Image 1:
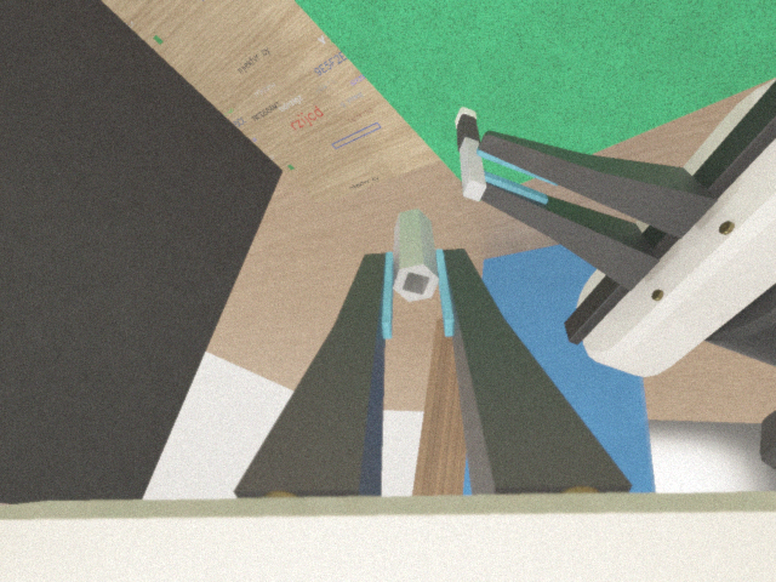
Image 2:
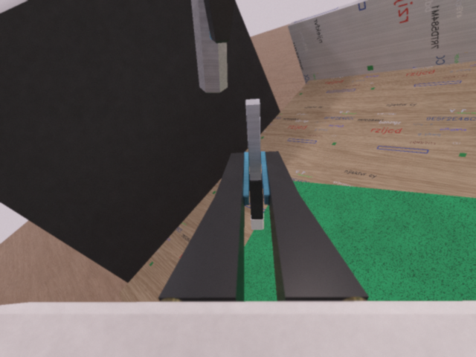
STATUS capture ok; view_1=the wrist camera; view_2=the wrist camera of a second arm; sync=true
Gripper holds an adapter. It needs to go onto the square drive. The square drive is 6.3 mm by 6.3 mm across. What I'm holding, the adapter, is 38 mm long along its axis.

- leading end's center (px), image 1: (412, 224)
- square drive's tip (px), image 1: (474, 190)
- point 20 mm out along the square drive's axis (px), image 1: (478, 219)
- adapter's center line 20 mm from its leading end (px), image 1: (414, 252)
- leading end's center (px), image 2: (213, 87)
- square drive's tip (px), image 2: (252, 101)
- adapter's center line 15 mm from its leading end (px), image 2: (211, 56)
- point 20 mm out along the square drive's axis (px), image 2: (250, 54)
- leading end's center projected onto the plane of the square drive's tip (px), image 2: (214, 92)
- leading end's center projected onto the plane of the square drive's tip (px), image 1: (412, 221)

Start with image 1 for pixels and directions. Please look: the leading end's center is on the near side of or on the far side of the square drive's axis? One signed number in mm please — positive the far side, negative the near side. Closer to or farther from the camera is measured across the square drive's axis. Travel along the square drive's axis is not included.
12.1

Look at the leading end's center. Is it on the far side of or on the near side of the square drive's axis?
far side

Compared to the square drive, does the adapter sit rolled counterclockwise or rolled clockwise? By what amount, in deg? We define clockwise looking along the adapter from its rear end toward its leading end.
2° counterclockwise

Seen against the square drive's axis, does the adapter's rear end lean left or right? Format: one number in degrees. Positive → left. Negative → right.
-5

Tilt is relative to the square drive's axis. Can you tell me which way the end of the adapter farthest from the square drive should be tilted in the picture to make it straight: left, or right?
Left

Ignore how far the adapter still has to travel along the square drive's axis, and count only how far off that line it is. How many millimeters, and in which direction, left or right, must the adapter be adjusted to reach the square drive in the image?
22.2 mm, right

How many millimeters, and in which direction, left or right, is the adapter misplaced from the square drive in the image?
22.2 mm, left
